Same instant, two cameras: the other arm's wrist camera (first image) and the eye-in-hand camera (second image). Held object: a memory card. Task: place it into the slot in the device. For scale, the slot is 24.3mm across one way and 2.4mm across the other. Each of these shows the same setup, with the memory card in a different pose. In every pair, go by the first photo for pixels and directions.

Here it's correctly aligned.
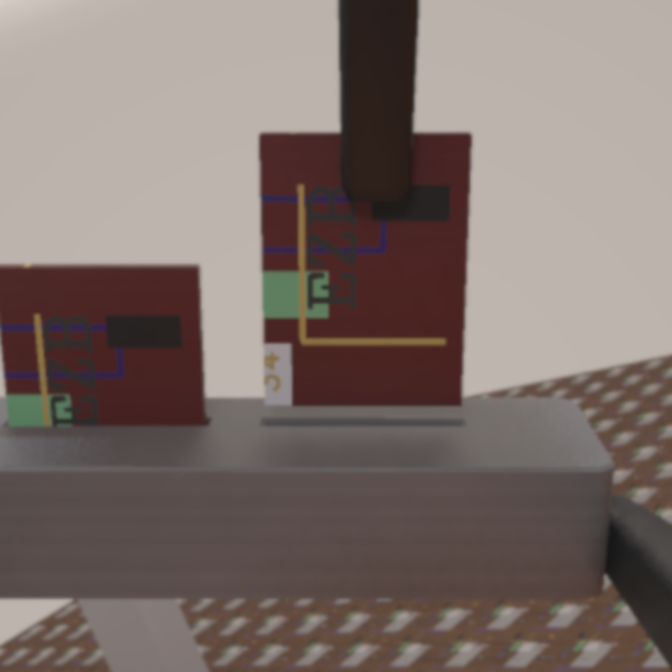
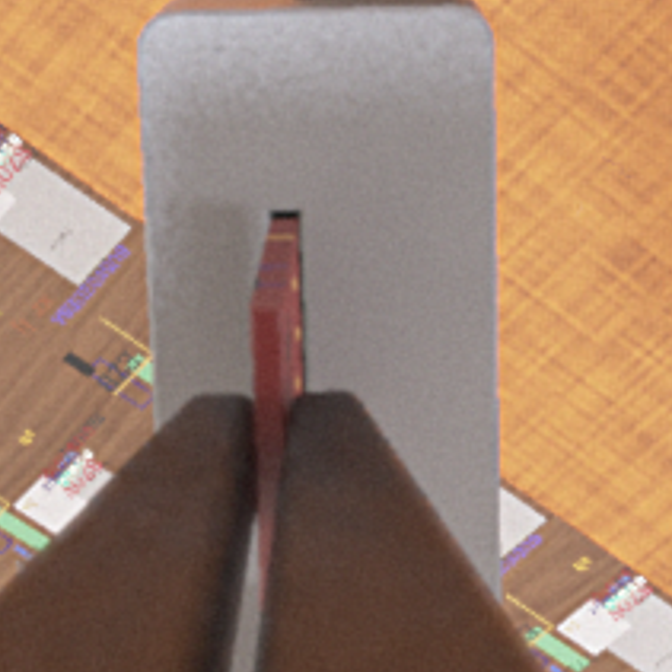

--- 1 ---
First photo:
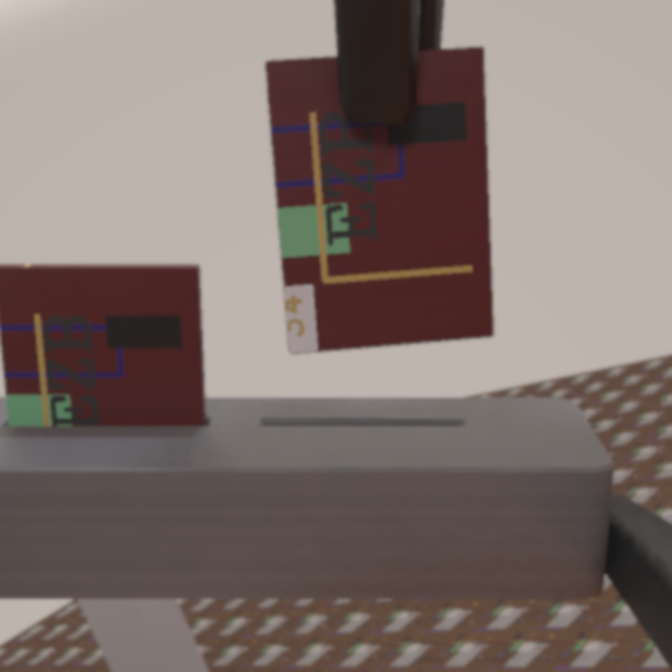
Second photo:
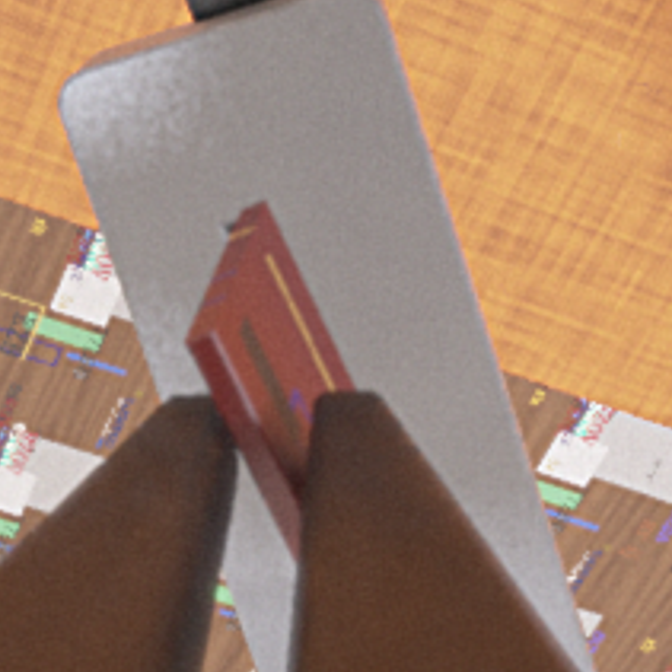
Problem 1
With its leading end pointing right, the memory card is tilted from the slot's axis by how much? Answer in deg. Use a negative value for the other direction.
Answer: 4
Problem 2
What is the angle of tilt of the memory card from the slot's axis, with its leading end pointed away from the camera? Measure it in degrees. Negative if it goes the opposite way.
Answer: -5
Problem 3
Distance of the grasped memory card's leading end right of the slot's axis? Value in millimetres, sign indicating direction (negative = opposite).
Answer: 3.3
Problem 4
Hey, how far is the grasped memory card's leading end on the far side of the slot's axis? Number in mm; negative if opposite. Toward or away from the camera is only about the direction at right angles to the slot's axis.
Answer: -4.2
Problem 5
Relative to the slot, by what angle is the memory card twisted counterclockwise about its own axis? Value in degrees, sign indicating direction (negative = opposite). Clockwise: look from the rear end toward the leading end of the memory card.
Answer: 6
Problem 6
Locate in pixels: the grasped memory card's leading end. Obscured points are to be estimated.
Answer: (391, 344)
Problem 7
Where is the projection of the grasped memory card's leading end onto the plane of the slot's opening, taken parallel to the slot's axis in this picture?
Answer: (390, 433)
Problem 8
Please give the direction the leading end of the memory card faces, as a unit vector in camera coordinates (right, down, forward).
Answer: [0.07, 0.96, 0.28]
